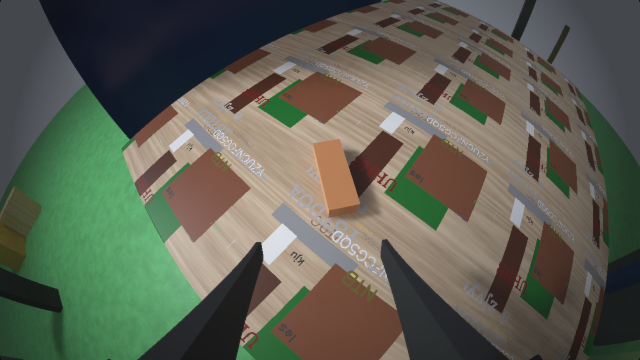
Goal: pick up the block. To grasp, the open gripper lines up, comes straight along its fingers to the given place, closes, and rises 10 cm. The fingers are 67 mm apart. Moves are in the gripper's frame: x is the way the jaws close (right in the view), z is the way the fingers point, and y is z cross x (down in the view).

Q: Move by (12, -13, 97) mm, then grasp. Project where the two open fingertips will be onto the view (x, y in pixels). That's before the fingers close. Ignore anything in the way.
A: (298, 181) and (369, 180)

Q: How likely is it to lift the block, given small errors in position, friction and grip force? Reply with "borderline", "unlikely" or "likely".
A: unlikely
